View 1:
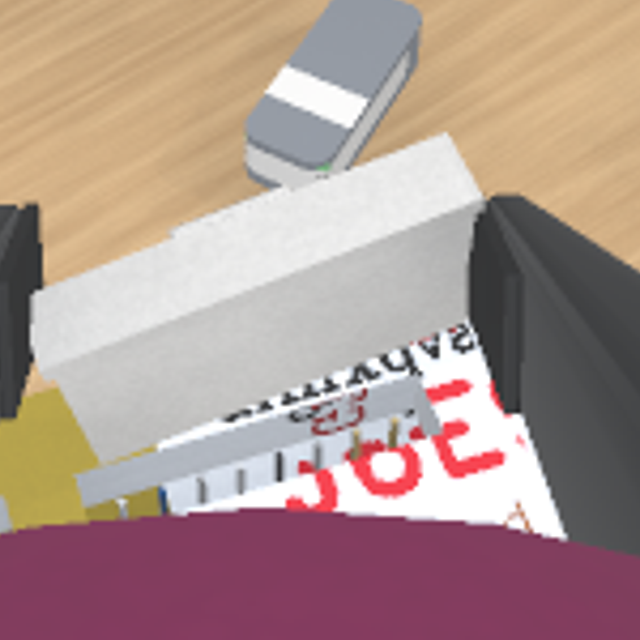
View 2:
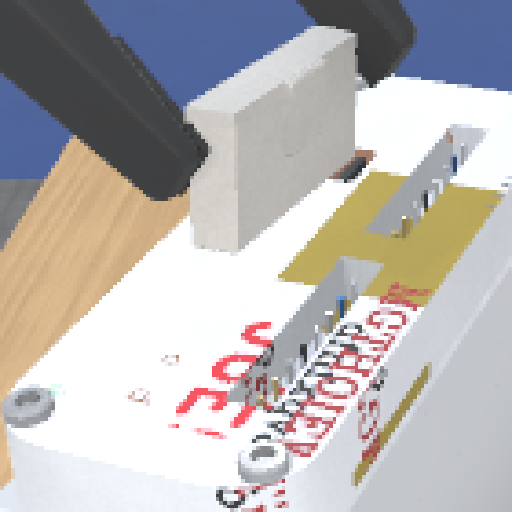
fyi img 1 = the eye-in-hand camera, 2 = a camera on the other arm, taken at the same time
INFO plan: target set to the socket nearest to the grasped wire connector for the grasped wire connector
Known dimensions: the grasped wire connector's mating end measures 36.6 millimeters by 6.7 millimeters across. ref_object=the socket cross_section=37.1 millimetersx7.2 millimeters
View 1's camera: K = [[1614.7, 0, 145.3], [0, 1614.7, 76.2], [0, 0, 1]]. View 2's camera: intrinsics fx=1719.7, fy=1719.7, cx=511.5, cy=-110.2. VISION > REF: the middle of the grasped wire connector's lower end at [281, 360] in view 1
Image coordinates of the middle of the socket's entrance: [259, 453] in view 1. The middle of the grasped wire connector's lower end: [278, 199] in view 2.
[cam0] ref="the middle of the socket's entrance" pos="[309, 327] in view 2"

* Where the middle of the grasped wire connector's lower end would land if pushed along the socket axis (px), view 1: [281, 468]
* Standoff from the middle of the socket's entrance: 22 mm
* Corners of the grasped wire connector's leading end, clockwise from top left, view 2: [191, 247], [314, 151], [355, 158], [237, 255]
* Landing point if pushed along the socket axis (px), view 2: [290, 330]
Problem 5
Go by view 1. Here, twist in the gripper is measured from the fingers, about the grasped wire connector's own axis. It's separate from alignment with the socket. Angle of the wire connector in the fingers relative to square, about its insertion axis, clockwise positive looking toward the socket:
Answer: -18.7°
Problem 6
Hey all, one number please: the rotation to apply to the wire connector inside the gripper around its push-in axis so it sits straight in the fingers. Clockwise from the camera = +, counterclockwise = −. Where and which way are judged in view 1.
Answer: 18.7°
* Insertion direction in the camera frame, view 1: [0.06, 0.64, 0.77]
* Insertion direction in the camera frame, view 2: [0.03, 0.94, 0.35]
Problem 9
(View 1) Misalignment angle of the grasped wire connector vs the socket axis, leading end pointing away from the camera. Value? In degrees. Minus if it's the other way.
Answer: +2.5
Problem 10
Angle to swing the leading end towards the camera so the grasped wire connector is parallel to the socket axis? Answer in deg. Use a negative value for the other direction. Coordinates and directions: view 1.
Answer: +2.5
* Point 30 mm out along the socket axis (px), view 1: [256, 294]
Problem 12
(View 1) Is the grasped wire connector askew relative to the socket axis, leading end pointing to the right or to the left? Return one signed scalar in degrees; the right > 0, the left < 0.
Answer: +8.0
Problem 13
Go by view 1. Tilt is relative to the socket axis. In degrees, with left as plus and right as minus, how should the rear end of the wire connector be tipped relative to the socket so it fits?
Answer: -8.0°
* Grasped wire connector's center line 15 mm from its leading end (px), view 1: [255, 277]
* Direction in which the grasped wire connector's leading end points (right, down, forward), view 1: [0.20, 0.60, 0.77]
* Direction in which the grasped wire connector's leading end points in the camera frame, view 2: [-0.03, 0.98, 0.22]
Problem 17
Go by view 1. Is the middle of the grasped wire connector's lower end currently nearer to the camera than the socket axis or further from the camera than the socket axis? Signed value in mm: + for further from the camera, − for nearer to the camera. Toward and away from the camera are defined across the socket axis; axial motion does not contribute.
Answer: -2
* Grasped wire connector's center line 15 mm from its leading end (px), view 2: [278, 97]
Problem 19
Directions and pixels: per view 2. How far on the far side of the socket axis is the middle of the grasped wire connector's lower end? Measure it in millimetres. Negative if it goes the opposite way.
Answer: 0
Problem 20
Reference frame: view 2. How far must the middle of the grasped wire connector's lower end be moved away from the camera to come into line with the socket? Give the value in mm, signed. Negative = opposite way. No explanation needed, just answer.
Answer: 0
